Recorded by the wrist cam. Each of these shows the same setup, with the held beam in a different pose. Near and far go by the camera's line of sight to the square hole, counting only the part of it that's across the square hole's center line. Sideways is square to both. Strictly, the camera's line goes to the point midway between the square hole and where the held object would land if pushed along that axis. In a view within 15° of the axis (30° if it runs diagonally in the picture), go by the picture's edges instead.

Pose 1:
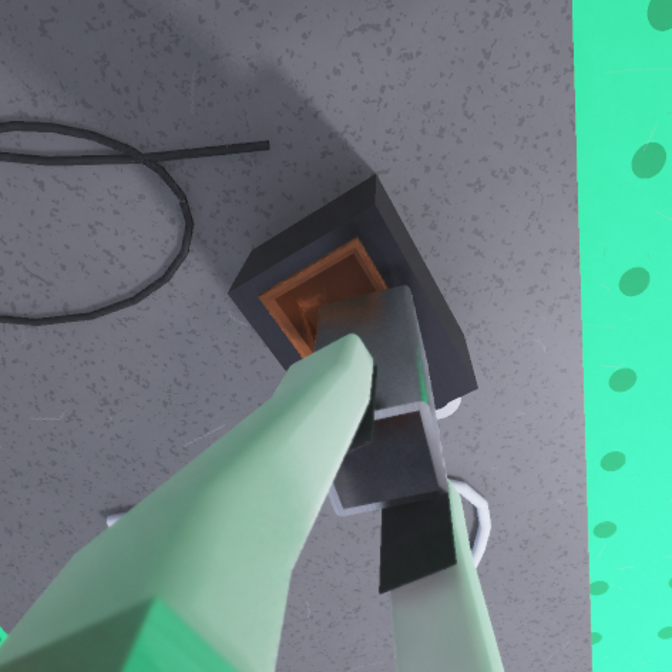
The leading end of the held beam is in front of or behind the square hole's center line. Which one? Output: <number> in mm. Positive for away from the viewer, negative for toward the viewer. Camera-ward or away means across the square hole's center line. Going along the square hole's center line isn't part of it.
+2

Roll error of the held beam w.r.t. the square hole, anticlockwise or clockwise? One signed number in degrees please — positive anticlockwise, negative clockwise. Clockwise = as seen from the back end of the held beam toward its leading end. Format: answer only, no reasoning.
-16

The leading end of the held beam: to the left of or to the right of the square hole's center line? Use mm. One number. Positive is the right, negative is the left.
+13

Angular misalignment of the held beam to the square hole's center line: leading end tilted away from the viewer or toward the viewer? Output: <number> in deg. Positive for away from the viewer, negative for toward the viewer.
-2

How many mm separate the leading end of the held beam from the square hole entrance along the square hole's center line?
7 mm

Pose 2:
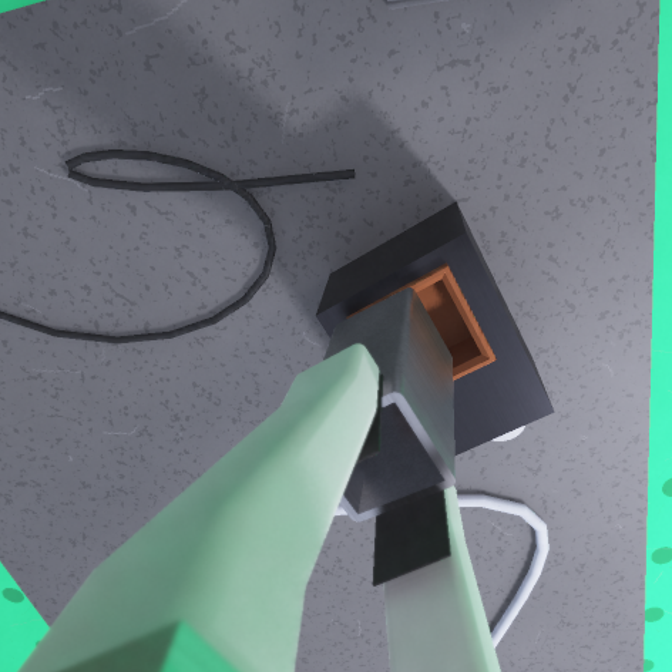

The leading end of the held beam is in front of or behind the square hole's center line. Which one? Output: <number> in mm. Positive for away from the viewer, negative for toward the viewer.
-2

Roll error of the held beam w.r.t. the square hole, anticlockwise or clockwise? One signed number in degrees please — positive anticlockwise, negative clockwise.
0

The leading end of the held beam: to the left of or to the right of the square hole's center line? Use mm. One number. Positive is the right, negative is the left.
-10

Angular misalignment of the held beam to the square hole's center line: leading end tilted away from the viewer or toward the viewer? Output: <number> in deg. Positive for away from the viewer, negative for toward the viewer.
-1

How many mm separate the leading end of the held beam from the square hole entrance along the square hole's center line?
7 mm

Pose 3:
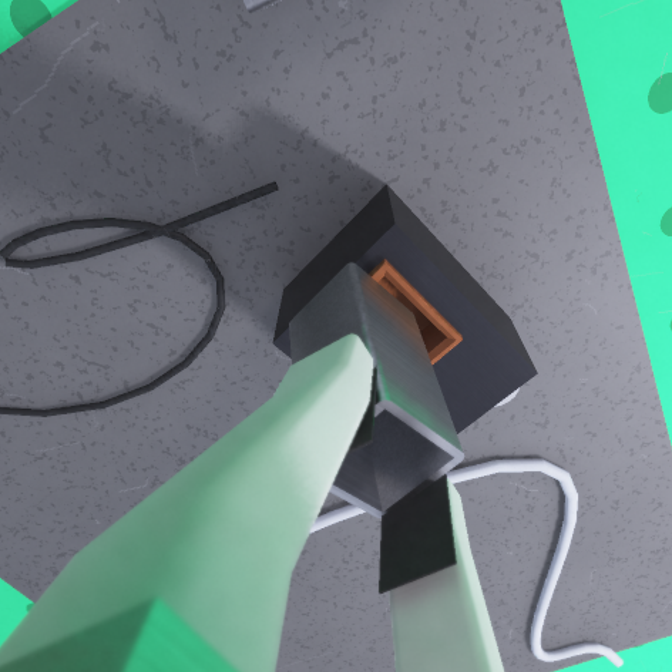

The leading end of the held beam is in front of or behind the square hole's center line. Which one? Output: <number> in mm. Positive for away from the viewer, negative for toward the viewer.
-9

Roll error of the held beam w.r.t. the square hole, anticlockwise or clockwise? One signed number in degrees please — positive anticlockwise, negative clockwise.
+1

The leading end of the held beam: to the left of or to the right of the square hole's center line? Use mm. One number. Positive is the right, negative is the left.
-10

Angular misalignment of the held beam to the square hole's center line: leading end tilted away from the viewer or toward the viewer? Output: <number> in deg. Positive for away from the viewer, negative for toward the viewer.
-6

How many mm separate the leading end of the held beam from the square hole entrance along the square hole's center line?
2 mm

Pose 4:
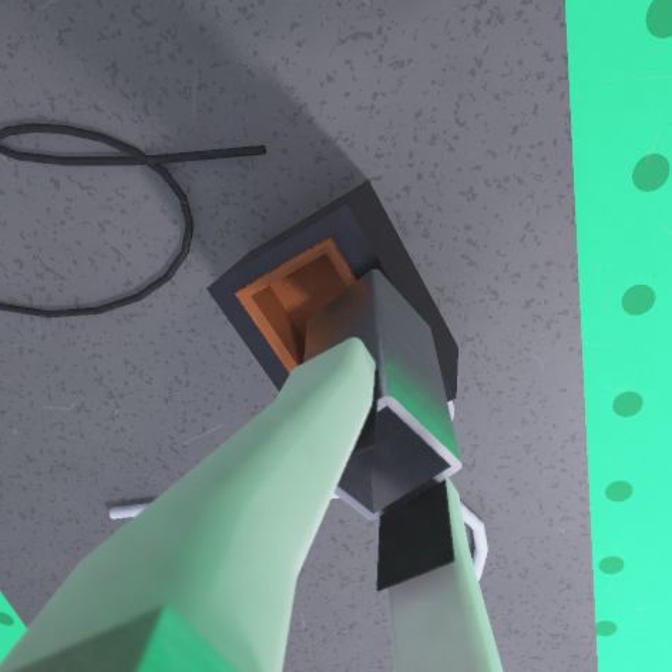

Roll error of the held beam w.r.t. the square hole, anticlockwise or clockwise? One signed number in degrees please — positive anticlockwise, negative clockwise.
+9

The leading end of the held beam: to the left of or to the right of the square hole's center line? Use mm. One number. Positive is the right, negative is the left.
+18

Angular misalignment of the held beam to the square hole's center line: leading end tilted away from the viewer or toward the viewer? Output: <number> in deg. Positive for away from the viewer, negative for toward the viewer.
-3

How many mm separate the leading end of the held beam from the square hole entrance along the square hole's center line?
5 mm

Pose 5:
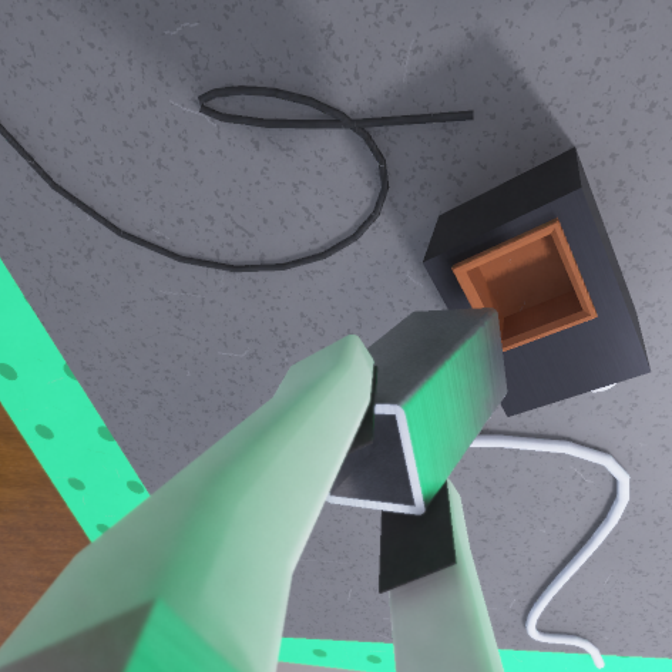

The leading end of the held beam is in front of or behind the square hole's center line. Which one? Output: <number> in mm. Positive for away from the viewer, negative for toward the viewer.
+8

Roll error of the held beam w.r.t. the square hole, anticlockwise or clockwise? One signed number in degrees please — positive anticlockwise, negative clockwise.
-15

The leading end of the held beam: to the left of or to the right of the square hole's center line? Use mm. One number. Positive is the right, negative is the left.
-19

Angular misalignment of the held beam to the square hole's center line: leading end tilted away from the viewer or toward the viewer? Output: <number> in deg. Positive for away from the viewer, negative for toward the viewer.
+7

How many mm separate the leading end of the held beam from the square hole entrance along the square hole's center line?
31 mm

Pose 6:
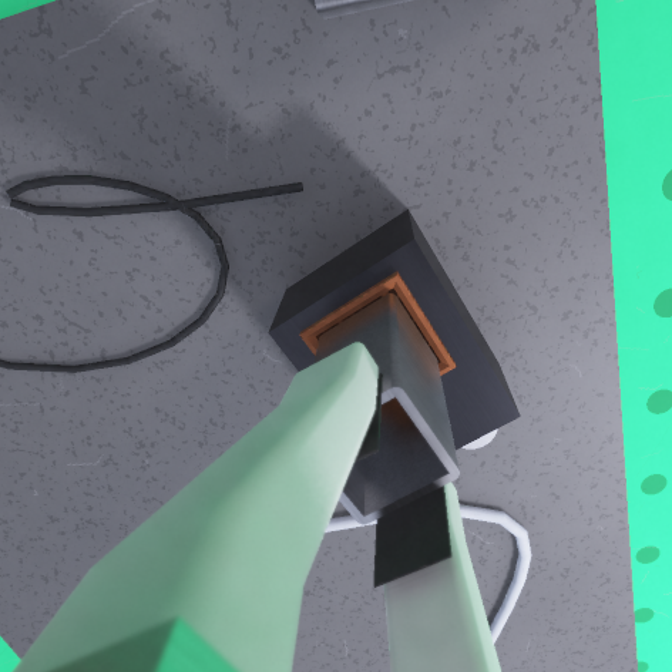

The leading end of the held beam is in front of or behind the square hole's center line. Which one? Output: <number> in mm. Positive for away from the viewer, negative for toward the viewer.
0

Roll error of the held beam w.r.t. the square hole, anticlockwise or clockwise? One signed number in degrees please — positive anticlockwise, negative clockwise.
0

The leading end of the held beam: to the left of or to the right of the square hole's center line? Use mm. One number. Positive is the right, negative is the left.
0

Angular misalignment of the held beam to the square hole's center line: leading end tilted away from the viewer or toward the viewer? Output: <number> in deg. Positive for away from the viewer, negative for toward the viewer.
0

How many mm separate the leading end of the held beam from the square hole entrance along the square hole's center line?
0 mm

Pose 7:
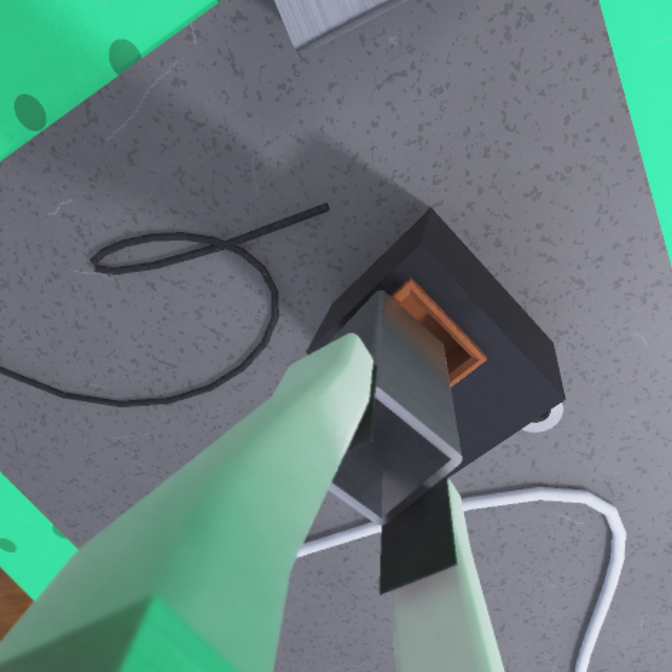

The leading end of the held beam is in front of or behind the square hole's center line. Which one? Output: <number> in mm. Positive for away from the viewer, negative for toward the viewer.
-3

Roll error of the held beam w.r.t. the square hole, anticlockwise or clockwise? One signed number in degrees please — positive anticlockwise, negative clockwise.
+2

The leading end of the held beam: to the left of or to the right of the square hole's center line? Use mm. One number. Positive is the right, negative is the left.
-9

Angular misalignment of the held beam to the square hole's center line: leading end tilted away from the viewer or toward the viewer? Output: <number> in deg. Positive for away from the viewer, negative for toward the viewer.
+4

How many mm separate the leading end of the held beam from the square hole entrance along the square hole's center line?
7 mm

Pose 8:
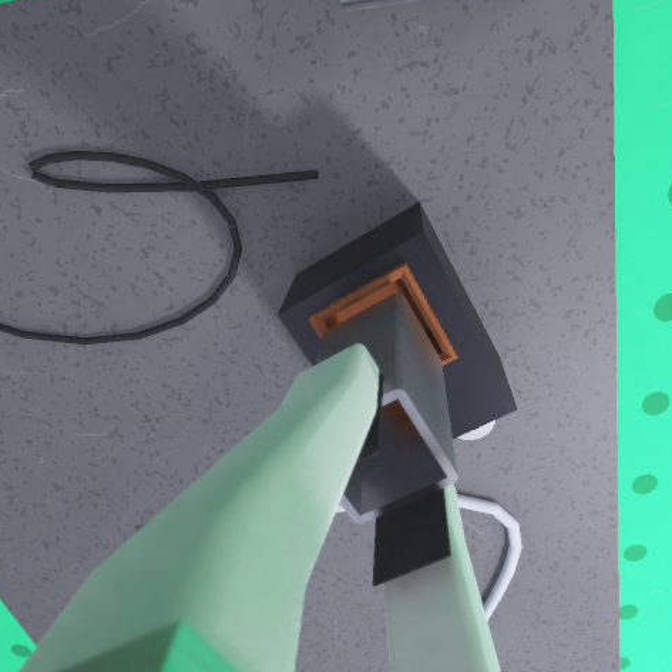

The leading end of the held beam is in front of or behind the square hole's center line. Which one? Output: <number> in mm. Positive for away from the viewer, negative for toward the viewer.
0

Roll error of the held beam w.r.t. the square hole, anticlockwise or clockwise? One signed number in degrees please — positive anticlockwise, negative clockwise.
0

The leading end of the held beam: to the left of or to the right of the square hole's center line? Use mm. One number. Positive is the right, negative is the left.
0

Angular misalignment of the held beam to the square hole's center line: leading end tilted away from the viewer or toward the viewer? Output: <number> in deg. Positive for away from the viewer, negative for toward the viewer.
0

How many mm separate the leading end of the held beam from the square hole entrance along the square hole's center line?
8 mm
